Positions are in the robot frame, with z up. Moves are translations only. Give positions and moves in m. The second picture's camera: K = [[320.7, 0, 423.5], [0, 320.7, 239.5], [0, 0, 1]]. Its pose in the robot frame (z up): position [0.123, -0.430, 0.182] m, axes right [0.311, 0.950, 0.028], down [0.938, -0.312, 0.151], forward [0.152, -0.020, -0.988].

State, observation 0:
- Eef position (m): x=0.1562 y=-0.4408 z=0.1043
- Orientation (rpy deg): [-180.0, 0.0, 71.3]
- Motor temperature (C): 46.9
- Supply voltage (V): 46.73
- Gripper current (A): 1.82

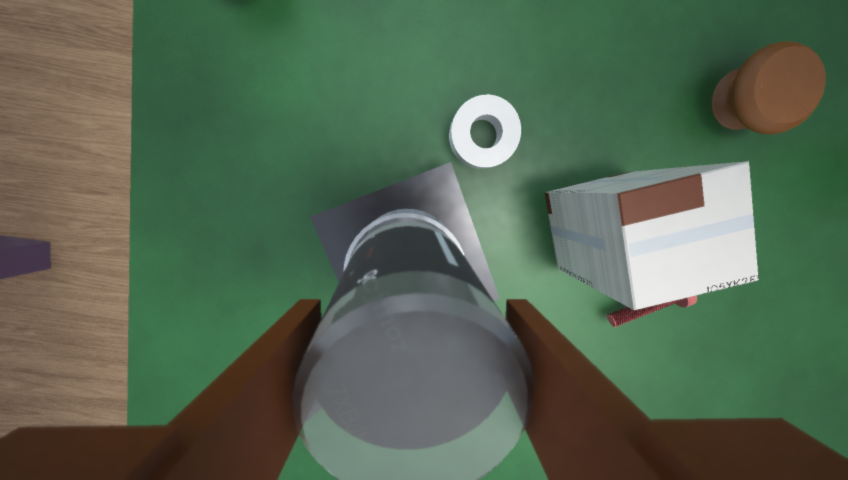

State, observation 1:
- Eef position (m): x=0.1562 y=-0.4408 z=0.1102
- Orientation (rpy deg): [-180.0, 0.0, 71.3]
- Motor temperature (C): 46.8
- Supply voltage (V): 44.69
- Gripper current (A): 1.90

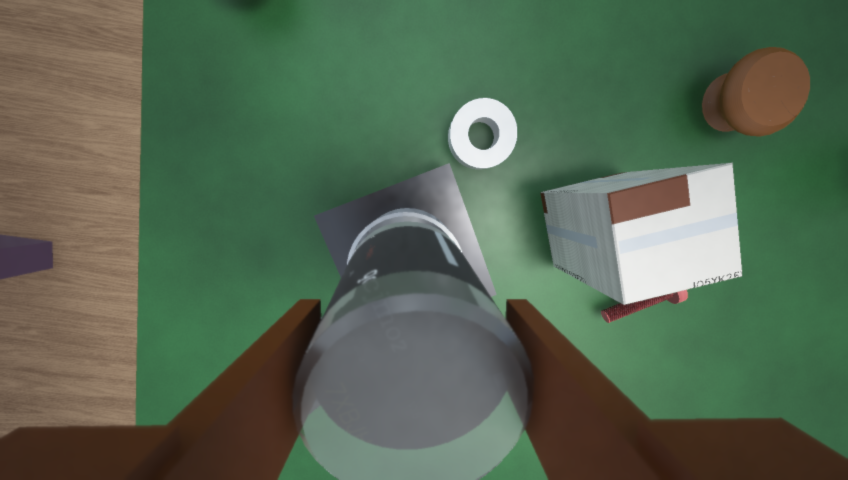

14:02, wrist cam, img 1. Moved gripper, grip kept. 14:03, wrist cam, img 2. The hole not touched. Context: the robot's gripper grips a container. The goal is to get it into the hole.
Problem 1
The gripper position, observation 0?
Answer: x=0.1562 y=-0.4408 z=0.1043
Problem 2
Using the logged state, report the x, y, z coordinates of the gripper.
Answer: x=0.1562 y=-0.4408 z=0.1102
